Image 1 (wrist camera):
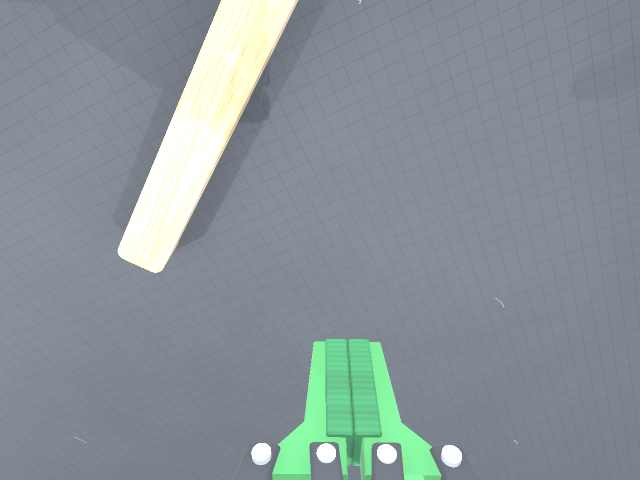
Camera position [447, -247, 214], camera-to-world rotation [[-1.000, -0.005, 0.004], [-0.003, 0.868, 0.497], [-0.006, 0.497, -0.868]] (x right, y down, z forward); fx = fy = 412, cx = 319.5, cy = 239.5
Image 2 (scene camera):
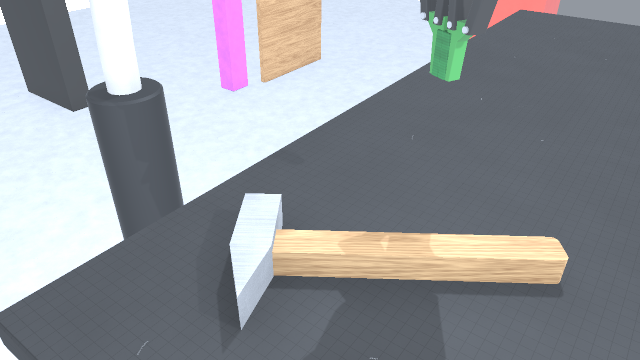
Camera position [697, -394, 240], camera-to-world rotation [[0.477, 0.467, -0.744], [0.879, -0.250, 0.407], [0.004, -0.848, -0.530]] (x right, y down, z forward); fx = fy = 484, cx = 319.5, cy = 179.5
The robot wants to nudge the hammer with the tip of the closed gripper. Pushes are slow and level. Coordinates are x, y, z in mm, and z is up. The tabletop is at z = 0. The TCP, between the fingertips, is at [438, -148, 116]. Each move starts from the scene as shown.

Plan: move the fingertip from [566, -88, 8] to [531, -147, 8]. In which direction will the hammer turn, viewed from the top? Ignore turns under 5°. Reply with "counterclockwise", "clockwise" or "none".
none

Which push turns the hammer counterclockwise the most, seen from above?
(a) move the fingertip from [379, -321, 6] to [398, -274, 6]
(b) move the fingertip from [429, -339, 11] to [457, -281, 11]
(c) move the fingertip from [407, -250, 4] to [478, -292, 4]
(b)

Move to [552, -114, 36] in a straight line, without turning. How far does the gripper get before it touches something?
All the way

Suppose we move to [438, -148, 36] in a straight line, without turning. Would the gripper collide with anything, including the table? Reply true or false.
false

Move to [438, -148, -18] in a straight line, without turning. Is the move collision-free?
No
